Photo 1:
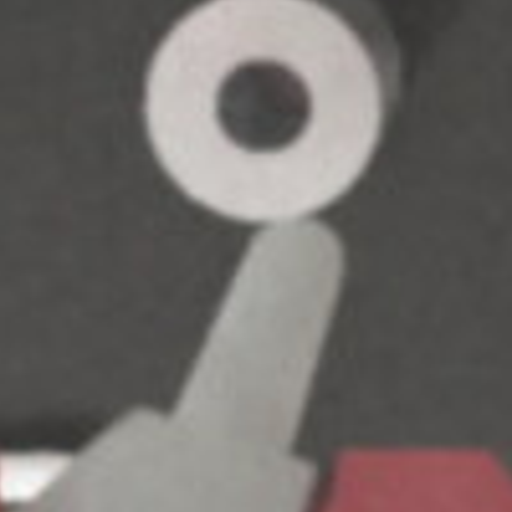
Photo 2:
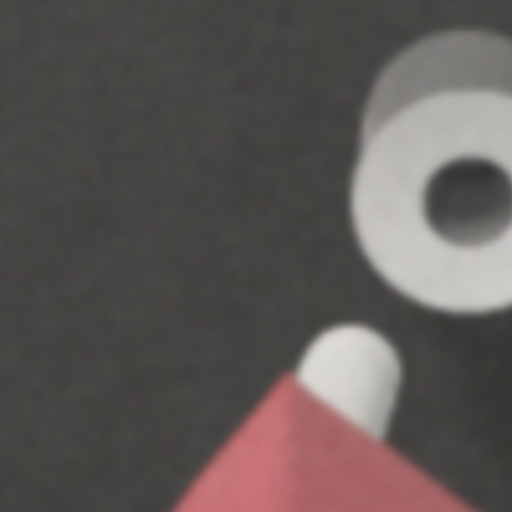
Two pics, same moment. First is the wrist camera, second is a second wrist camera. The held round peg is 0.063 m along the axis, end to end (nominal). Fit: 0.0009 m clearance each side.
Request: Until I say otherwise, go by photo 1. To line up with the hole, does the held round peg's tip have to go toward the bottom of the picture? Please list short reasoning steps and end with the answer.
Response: Tip at (297,257), hole at (263,106)
Gap along the axis ≈ 31.2 mm
Pushed straight in, it lands at (345,169)
Its miss has a component of 63.1 px toward the bottom of the picture
Scale that way ≈ 10.97 px/mm
Offset = 63.1 / 10.97 = 5.8 mm
=> no
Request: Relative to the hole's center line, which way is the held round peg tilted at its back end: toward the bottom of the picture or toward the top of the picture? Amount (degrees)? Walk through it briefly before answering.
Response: Tip at (297,257)
30 mm back along its center line: (228,440)
If it were straight, that would be at (225,391)
The difference has a component of 50.0 px toward the bottom of the picture
At about 16.96 px/mm, that's 50.0 / 16.96 = 2.9 mm
Its back end leans asin(2.9 / 30) = 6° that way, so its tip points toward the top of the picture
=> down, 6°
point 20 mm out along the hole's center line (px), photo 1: (223,150)
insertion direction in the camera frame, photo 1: [-0.02, -0.11, 0.99]
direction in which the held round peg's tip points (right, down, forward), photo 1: [-0.02, -0.21, 0.98]
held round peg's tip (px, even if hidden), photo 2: (352,369)
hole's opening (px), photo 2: (470,202)
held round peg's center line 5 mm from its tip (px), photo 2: (343,394)
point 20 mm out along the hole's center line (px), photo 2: (473,283)
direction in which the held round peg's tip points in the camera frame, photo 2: [-0.02, -0.21, 0.98]
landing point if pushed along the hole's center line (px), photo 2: (369,226)
